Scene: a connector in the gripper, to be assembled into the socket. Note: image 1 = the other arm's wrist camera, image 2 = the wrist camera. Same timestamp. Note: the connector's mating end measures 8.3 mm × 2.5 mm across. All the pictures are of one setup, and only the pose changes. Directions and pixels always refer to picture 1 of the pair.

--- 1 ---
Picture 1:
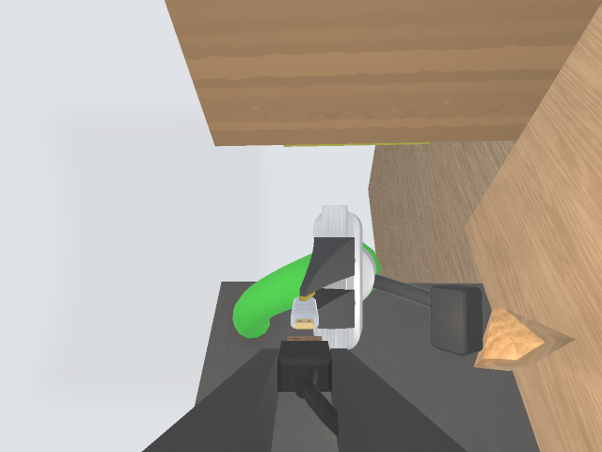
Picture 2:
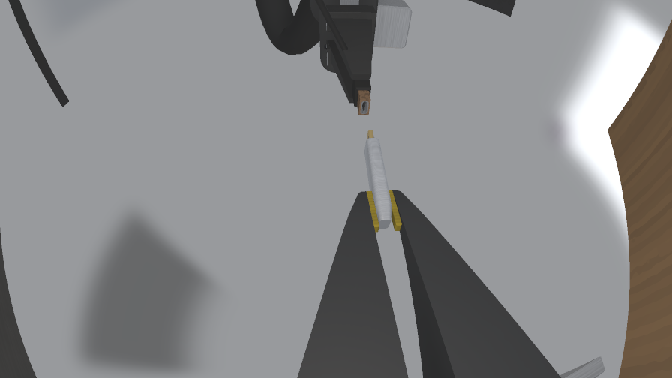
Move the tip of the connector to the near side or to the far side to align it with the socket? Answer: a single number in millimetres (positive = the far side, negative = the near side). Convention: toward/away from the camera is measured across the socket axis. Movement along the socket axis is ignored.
0.0
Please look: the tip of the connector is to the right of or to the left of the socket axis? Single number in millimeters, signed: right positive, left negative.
0.0
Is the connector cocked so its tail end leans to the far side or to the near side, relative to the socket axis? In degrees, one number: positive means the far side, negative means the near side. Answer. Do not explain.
0
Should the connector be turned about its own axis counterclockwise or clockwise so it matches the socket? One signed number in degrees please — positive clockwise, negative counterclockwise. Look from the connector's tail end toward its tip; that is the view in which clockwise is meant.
0
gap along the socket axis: 21.1 mm

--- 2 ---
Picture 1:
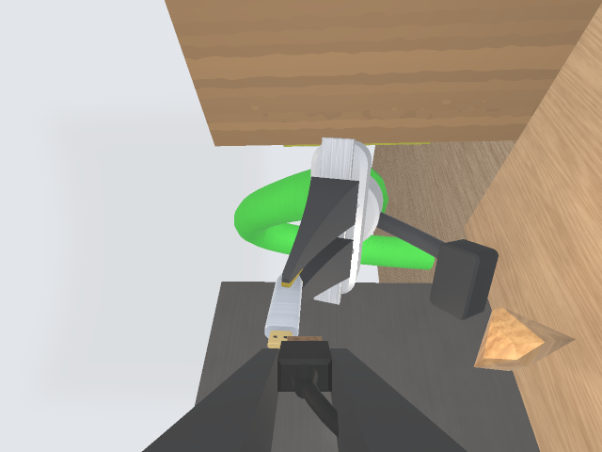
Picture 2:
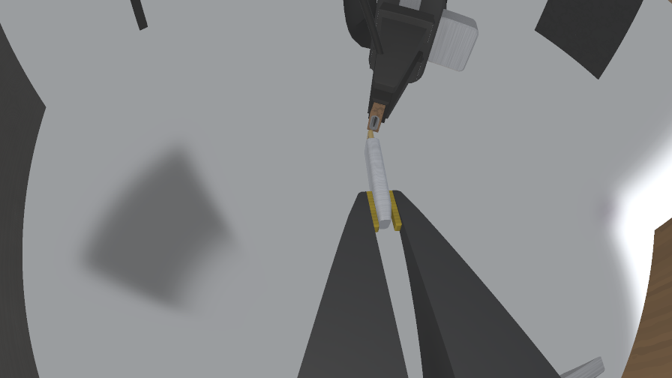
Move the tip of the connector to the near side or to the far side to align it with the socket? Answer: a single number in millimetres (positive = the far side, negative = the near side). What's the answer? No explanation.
-1.8
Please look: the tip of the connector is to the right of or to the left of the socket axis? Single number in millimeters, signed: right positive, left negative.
-8.6
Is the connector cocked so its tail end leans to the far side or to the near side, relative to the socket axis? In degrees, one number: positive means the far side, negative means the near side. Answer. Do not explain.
-21
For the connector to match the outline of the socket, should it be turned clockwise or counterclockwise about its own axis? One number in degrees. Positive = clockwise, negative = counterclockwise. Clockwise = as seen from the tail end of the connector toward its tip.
2
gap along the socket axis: 0.6 mm

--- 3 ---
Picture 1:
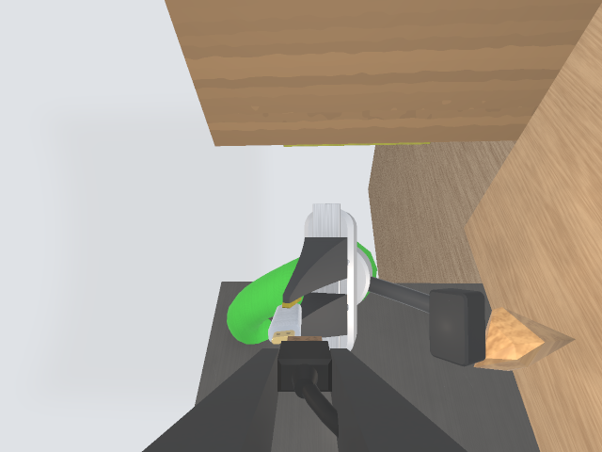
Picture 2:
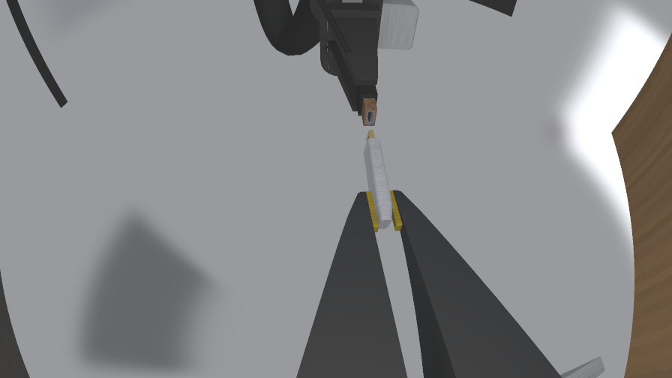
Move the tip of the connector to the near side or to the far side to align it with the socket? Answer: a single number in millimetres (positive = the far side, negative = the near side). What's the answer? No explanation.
-0.9
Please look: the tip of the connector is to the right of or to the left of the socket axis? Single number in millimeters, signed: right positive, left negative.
-7.7
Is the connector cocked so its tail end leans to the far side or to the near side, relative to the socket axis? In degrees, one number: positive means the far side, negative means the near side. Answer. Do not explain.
0
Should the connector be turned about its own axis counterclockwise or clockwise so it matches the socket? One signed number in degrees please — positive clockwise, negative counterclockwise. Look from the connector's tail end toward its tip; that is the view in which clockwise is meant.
-6
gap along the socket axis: 4.6 mm

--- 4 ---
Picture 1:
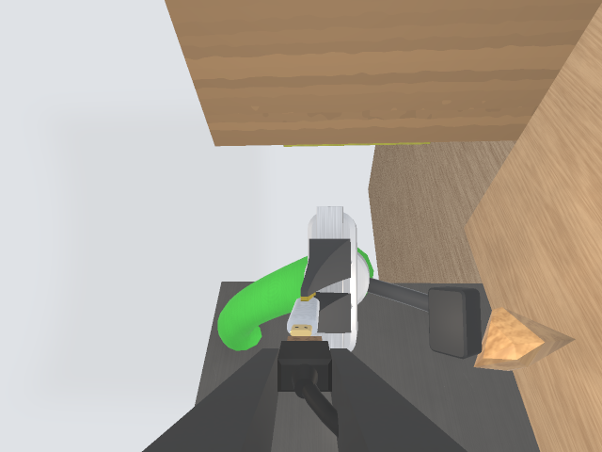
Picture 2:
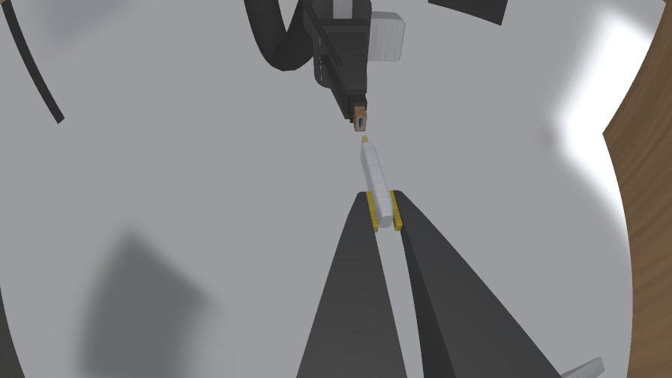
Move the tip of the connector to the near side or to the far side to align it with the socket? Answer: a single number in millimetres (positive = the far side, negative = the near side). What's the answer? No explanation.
0.0
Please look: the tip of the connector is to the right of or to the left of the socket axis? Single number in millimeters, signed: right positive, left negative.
-1.5
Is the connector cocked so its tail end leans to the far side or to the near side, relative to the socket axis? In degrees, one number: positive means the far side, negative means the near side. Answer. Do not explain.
-2
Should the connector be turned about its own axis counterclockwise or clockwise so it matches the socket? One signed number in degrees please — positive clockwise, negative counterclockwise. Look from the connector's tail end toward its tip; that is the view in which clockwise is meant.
0
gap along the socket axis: 11.8 mm

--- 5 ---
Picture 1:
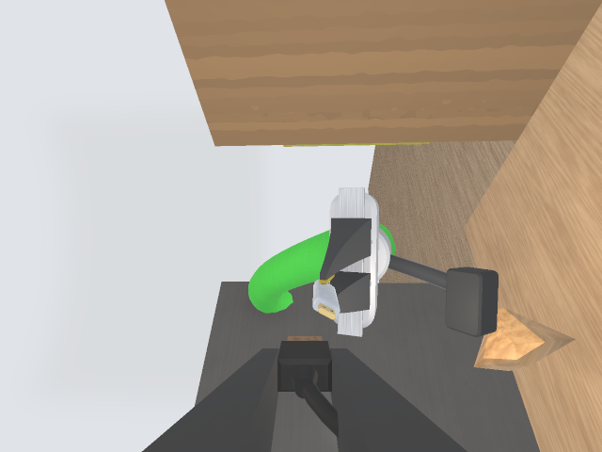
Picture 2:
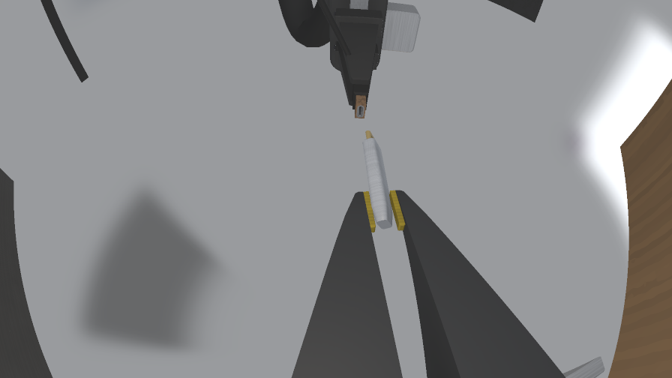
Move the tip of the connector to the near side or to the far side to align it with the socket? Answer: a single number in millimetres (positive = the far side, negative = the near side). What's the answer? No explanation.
2.2
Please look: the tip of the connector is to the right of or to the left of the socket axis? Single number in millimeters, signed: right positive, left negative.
10.0
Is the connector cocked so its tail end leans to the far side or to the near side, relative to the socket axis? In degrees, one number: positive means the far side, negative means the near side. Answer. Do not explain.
-5
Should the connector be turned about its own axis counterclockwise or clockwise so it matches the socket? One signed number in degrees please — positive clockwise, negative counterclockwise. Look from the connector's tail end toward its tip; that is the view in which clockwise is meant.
27
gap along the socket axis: 26.8 mm

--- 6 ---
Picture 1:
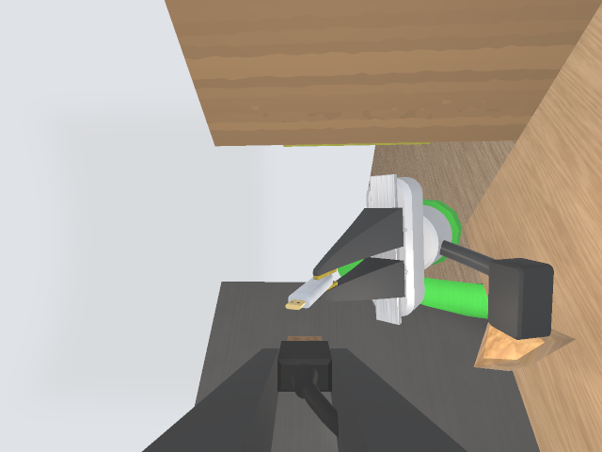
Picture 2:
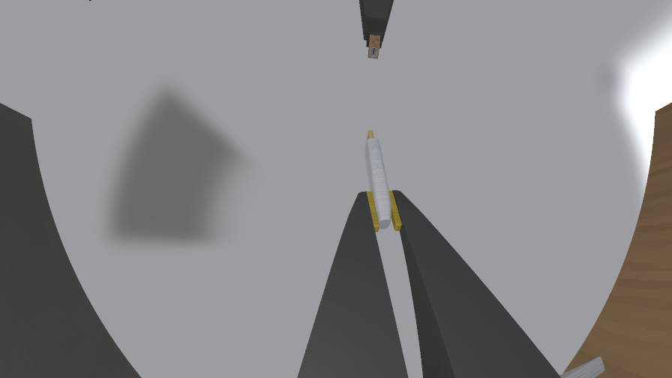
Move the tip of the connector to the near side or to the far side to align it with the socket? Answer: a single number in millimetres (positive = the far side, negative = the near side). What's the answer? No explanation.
1.4
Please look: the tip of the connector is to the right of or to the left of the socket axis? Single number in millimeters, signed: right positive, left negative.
-6.1
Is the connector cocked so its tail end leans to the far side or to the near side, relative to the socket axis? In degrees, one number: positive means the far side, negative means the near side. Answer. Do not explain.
-14
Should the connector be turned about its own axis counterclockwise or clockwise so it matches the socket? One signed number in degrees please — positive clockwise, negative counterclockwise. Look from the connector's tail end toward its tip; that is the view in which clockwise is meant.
-3
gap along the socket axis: 46.3 mm
